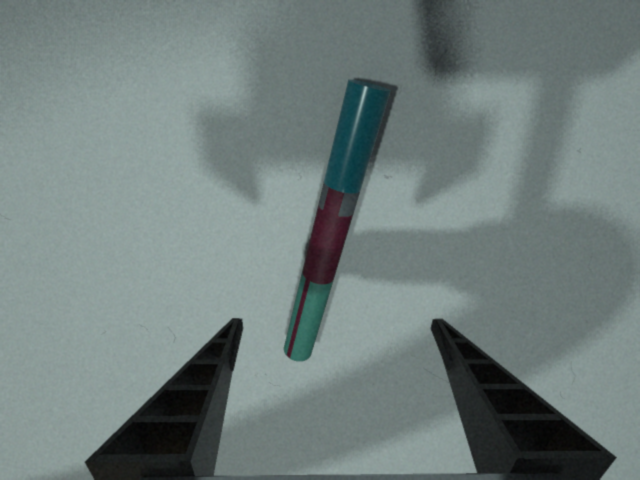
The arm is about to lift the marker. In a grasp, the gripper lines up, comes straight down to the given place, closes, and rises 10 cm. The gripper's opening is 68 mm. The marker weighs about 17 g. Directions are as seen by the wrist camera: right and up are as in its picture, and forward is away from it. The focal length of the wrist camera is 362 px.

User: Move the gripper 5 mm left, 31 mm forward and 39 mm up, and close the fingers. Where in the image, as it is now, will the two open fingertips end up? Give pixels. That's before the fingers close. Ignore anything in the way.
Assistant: (246, 218) and (398, 220)

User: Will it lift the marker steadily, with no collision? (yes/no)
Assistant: yes

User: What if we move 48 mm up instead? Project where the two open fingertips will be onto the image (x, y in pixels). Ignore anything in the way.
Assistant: (243, 189) and (431, 191)
